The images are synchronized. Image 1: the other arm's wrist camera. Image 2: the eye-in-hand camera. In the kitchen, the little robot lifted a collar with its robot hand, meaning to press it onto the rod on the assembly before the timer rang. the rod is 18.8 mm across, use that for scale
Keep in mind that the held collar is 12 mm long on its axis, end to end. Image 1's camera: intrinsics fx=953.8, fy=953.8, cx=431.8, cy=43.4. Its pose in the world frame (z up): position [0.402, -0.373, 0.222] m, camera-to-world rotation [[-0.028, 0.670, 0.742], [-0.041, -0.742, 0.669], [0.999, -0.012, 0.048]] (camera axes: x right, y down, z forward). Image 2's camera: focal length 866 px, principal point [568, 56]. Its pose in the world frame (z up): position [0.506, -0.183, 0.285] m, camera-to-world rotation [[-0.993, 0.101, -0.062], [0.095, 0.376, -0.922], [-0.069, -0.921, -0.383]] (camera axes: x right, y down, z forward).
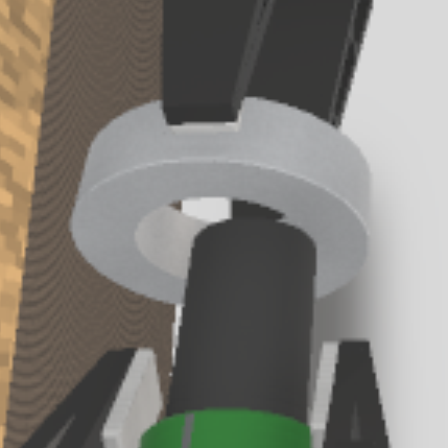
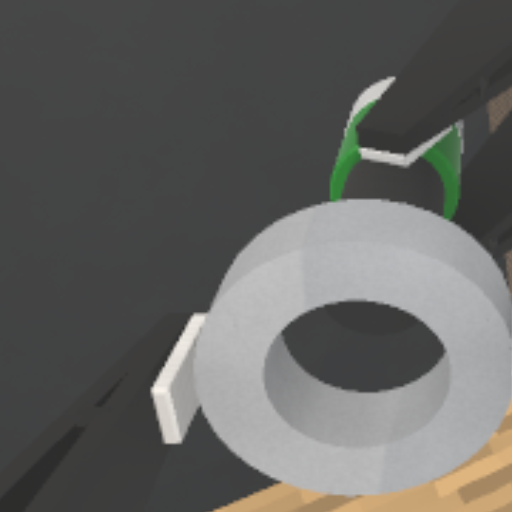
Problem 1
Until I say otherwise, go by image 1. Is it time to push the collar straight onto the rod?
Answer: No. Move the collar 4.9 mm to the right and 3.0 mm toward the viewer. Then push it straight on.
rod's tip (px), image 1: [255, 250]
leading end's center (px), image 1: [223, 244]
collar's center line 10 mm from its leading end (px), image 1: [231, 190]
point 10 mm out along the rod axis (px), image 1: [261, 194]
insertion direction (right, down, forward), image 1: [0.03, 0.74, -0.67]
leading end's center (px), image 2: [368, 325]
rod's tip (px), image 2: [377, 286]
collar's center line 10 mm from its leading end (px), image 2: [359, 369]
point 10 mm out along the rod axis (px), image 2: [370, 328]
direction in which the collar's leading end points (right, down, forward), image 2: [-0.09, -0.36, 0.93]
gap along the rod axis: 2.2 mm
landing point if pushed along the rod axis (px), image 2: [369, 315]
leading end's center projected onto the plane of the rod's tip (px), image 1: [221, 257]
